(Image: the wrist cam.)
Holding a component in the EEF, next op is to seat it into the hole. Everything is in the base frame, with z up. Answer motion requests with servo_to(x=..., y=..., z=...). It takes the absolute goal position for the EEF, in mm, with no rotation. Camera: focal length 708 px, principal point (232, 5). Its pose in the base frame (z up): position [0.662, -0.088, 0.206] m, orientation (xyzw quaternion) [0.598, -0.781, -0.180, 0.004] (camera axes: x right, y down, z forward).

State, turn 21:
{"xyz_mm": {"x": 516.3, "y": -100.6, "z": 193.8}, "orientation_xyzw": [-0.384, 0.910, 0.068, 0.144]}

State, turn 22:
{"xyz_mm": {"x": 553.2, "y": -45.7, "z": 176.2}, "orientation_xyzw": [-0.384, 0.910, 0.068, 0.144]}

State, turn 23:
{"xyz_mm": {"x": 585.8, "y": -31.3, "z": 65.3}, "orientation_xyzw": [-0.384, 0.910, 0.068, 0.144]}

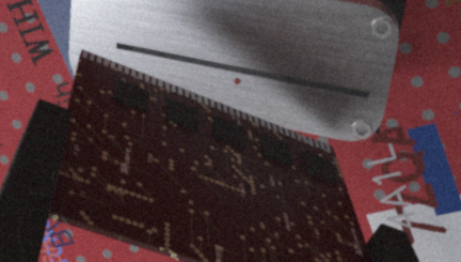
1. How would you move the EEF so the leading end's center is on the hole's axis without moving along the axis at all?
servo_to(x=587.5, y=-36.0, z=65.3)

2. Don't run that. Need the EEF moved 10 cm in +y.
servo_to(x=585.8, y=68.7, z=65.3)

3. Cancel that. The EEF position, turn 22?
{"x": 553.2, "y": -45.7, "z": 176.2}
